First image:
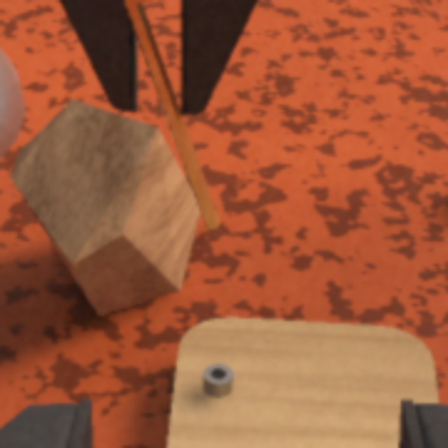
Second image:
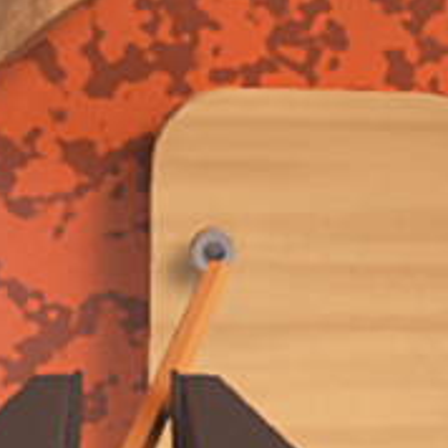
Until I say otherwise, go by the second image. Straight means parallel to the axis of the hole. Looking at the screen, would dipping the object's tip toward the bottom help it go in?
Yes

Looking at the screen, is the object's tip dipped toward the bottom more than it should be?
No

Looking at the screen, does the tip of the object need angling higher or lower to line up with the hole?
Lower

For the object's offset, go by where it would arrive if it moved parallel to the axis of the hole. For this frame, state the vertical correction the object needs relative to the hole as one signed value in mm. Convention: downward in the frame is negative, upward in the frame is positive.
-5 mm

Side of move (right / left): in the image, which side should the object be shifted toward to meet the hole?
Right

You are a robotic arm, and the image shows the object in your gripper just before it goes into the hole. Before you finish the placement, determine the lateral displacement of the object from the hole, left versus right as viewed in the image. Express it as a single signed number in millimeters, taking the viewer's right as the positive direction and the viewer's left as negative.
-2 mm

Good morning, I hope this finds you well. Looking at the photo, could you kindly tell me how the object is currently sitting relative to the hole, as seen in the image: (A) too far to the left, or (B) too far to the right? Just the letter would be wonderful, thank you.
A

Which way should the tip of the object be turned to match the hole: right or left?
Left

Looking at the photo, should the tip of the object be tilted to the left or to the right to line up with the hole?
To the left.
